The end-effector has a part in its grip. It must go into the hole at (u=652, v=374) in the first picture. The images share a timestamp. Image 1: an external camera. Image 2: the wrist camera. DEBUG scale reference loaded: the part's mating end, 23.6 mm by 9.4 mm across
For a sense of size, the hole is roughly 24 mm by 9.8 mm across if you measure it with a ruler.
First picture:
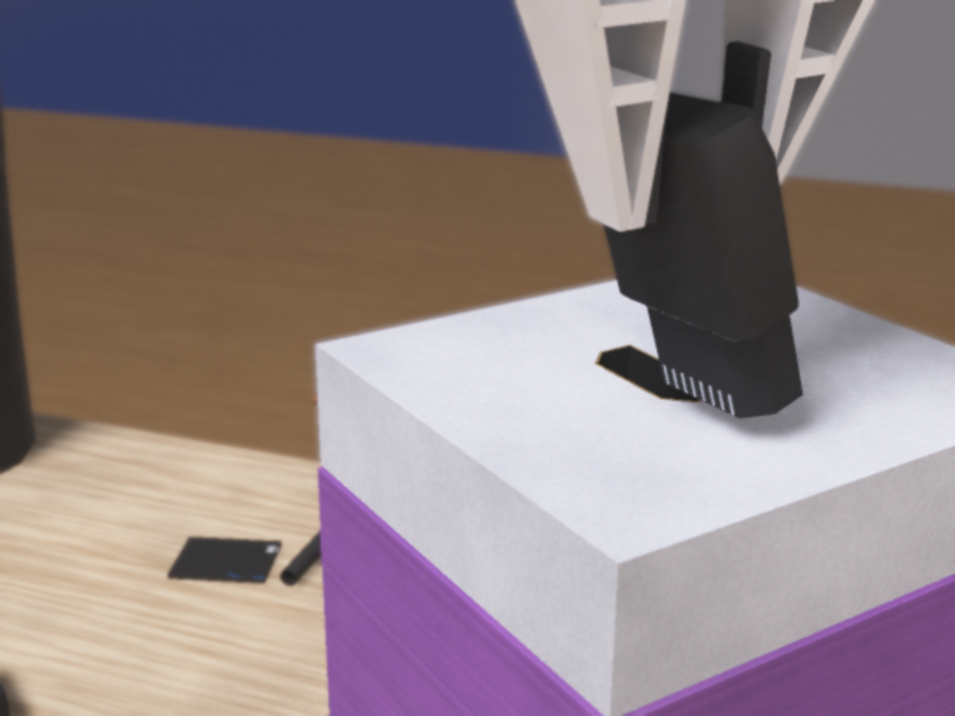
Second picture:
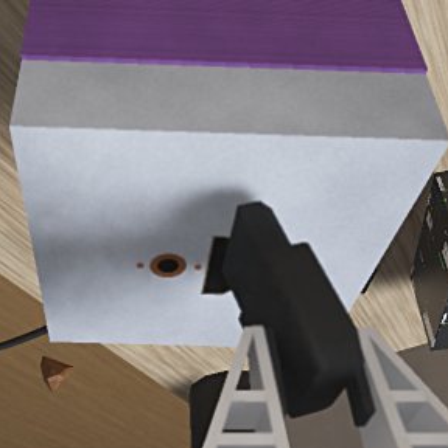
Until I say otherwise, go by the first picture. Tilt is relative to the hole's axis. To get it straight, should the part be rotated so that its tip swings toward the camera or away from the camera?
Toward the camera

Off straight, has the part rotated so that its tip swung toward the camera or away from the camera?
Away from the camera

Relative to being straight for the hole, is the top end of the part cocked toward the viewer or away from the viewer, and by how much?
Toward the viewer, 11°

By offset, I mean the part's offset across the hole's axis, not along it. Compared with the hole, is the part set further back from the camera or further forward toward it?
Further forward

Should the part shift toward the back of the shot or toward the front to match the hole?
Toward the back

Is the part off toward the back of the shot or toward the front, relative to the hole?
Toward the front

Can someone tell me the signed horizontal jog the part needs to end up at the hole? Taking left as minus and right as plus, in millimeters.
-11.2 mm

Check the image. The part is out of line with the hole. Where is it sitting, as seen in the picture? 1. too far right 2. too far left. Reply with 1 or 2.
1

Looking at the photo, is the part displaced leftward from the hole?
No

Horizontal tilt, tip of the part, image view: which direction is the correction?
Left

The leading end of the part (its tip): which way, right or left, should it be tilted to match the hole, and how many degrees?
Left, 14°
